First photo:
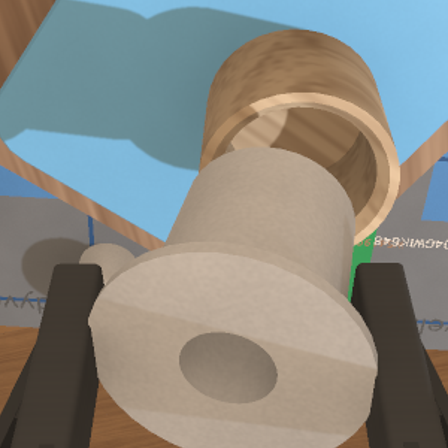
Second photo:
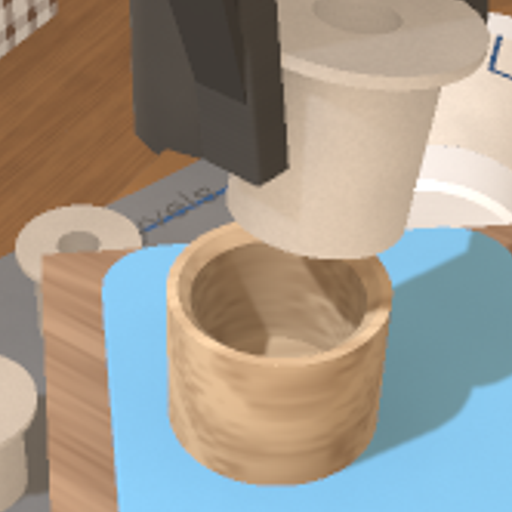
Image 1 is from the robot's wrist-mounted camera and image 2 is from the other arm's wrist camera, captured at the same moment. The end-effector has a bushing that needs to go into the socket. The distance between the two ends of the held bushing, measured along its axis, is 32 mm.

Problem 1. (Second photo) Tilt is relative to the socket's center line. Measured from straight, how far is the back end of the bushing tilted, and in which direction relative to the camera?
8°, away from the camera
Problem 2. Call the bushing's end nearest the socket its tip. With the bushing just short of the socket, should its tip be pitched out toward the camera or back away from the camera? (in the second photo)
Back away from the camera
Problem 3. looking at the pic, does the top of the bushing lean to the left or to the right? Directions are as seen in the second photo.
right
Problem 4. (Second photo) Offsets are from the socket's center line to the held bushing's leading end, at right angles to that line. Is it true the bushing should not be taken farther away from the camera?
Yes
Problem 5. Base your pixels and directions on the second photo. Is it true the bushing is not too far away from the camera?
No
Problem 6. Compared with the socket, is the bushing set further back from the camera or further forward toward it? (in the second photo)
Further back
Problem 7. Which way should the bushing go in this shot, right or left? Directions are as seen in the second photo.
It should go left.
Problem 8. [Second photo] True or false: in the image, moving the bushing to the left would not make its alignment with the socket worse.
True
